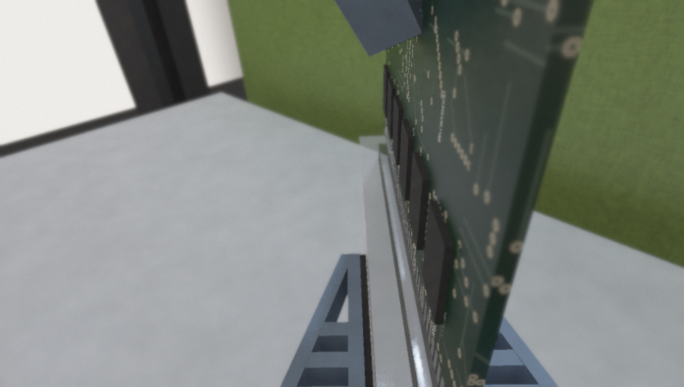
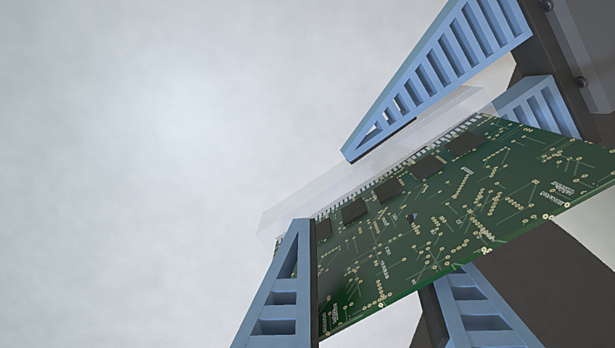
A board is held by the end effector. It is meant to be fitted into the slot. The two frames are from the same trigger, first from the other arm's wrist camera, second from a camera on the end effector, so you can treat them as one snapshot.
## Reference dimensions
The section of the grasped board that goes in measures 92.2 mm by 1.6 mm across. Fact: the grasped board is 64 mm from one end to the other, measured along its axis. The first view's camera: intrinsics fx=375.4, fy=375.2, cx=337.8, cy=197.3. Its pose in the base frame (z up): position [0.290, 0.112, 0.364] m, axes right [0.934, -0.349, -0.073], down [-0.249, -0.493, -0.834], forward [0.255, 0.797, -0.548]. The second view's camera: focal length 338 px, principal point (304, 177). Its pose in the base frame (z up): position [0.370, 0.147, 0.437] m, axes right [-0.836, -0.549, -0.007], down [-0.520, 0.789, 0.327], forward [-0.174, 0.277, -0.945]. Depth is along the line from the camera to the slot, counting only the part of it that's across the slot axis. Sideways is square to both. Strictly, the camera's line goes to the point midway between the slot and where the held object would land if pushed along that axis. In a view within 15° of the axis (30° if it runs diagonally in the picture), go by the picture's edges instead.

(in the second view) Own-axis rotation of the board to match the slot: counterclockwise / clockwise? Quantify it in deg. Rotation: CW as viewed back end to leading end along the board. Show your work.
Across its leading end, its midline runs from (282, 239) to (476, 118)
Matched to the slot, that would run from (282, 239) to (476, 118)
So it's rolled about 0°
Final answer: 0°
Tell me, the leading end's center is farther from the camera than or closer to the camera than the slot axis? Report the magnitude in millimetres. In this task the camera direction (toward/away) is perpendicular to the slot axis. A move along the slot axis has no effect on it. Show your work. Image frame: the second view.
The second view: leading end at (372, 183), slot at (370, 182)
The first view: leading end at (405, 217), slot at (400, 231)
Let g be the gap along the axis, d the offset away from the second view's camera, and s the offset to the right in the second view
s ≈ 0.5 mm
In the second view it looks 0.6 mm out along the axis: 0.36 g + 0.93 d = 0.6
In the first view it looks 3.1 mm out along the axis: 0.79 g - 0.02 d - 0.62 s = 3.1
Solving: g = 4.3 mm, d = -1.0 mm
Final answer: 1.0 mm closer
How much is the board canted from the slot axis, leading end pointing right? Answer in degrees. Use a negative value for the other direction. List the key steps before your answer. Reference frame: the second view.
Leading end at (372, 183)
50 mm back along its center line: (405, 249)
If it were straight, that would be at (406, 248)
The difference has a component of 1.3 px left
At about 4.1 px/mm, that's 1.3 / 4.1 = 0.3 mm
Its back end leans asin(0.3 / 50) = 0° that way
Final answer: 0
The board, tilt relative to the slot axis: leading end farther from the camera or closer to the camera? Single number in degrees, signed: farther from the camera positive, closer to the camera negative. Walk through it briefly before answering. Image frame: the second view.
Leading end at (372, 183)
50 mm back along its center line: (405, 249)
If it were straight, that would be at (406, 248)
The difference has a component of 0.1 px farther from the camera
At about 3.55 px/mm, that's 0.1 / 3.55 = 0.0 mm
Its back end leans asin(0.0 / 50) = 0° that way
Final answer: 0
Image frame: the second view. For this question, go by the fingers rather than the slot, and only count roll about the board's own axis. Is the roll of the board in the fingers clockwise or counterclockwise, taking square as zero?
Counterclockwise
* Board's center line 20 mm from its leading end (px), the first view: (411, 132)
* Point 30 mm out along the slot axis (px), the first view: (406, 103)
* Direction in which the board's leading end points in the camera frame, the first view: [0.05, 0.84, 0.54]
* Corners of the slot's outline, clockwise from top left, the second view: (276, 237), (474, 112), (477, 119), (281, 242)
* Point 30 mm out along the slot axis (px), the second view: (386, 212)
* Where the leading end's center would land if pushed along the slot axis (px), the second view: (370, 179)
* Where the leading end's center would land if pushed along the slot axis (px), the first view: (404, 233)
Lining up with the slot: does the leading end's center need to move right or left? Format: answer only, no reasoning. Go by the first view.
Left
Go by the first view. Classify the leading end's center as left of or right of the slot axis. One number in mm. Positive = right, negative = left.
+1.1
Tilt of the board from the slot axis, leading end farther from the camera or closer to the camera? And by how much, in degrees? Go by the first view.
0°
